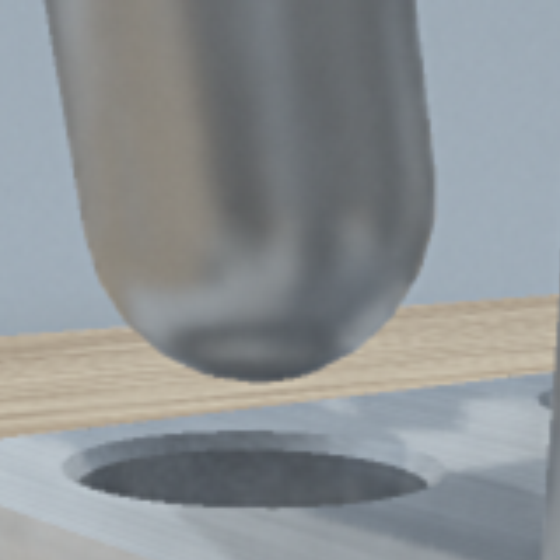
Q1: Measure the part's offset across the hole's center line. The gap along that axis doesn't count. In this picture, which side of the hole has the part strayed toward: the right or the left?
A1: It has strayed toward the right.
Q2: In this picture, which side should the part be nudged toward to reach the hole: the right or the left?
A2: It should be nudged toward the left.
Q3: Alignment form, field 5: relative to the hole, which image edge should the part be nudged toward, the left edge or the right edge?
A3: Left edge
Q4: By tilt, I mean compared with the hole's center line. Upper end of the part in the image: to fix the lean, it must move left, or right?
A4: right
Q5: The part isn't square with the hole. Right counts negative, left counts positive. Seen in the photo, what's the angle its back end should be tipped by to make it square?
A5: -9.7°
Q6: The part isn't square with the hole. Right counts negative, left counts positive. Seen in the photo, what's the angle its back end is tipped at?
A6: 9.7°
